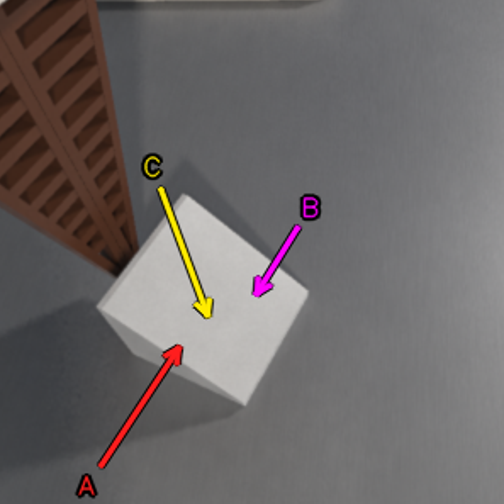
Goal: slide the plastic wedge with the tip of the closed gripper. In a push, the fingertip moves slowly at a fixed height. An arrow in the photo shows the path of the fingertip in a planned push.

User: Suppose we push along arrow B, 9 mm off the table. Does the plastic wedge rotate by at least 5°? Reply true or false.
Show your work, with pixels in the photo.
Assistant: The push goes from (297, 227) to (256, 293).
In the photo, it goes mostly down.
The center of mass is at (201, 300). Projected to the push's height, it's at (203, 305).
The push's line passes right of the center of mass.
Pushing down, right of the center of mass, turns it clockwise.
Answer: true
